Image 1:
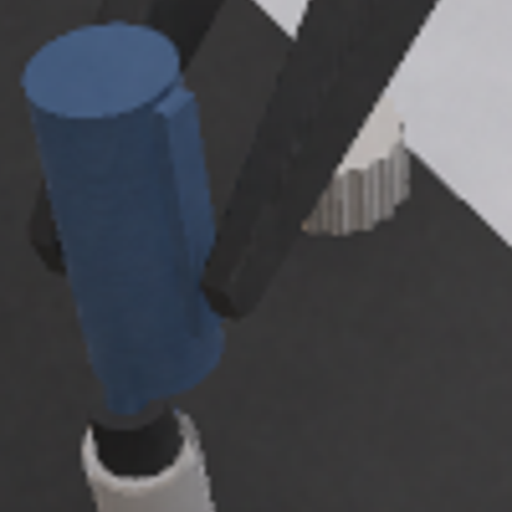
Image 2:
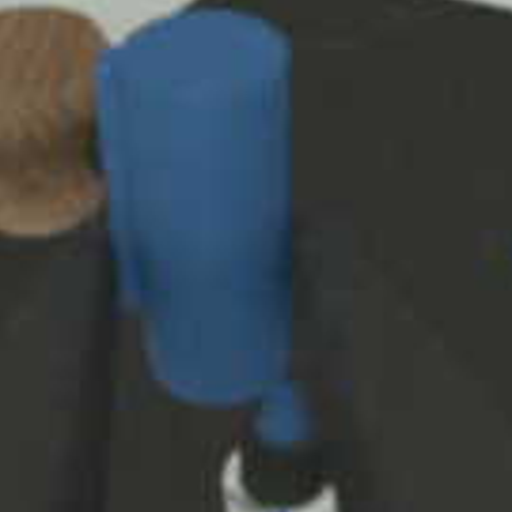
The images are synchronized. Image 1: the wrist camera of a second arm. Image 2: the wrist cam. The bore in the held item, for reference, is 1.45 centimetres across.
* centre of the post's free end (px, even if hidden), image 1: (119, 364)
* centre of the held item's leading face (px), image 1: (156, 349)
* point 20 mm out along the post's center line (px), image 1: (94, 265)
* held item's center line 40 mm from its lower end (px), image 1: (109, 115)
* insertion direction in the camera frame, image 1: [0.00, 0.77, 0.64]
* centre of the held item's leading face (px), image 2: (218, 354)
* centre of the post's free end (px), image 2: (280, 393)
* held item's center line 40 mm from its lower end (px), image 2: (204, 105)
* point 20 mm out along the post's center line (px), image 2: (275, 285)
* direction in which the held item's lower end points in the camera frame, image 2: [0.00, 0.88, 0.48]
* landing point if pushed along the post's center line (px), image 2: (222, 391)
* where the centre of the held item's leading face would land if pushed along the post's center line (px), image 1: (164, 384)
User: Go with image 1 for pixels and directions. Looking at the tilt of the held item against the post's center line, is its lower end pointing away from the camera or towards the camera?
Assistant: towards
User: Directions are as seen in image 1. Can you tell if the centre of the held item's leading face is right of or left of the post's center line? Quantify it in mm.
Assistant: right, 6 mm
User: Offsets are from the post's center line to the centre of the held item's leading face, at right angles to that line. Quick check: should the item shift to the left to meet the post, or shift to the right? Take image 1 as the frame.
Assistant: It should shift to the left.
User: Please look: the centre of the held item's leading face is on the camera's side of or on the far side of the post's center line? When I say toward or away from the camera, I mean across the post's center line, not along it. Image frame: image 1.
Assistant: camera's side
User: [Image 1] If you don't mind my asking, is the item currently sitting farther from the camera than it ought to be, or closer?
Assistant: closer
